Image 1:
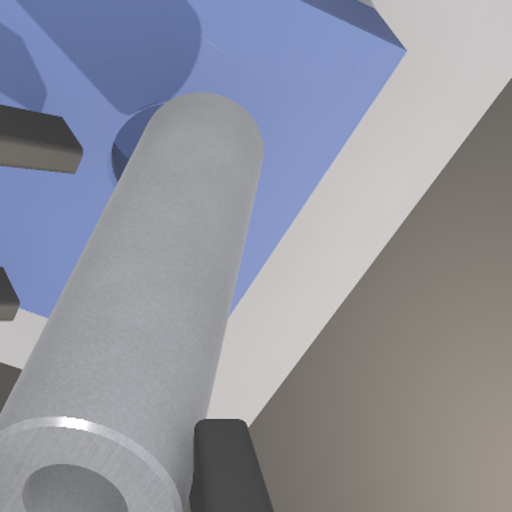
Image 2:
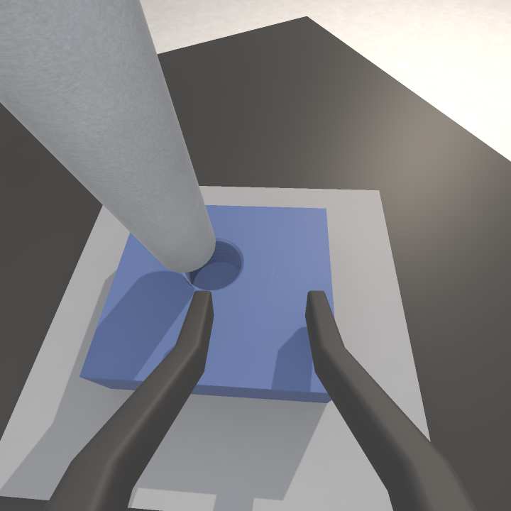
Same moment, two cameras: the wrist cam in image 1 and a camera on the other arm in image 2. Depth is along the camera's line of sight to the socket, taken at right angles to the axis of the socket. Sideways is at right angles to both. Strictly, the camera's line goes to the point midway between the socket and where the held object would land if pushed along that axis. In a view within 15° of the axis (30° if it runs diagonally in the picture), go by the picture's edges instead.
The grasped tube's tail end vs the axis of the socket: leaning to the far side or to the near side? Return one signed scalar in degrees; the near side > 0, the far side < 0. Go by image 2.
13.9
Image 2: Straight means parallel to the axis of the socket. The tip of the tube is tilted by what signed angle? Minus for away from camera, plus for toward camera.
-13.9°
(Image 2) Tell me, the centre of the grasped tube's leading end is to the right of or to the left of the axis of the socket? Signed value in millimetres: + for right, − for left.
-9.9
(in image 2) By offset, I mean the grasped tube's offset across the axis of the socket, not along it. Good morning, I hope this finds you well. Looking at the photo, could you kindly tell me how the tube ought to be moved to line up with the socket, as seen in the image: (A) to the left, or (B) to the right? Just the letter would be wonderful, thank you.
B
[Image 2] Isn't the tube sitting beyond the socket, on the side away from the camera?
Yes
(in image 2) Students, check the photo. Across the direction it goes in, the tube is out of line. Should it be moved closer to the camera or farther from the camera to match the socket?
Closer
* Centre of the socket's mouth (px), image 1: (168, 159)
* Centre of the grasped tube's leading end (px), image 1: (202, 150)
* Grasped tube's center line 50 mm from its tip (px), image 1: (168, 245)
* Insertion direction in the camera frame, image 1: [0.01, -0.59, 0.81]
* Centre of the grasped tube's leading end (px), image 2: (185, 243)
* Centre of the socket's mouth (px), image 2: (212, 263)
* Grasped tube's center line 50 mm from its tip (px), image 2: (154, 192)
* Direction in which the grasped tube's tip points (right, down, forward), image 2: [-0.01, 0.31, 0.95]
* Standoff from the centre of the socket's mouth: 15.1 mm
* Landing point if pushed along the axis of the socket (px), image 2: (191, 258)
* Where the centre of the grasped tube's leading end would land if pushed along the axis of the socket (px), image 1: (196, 125)
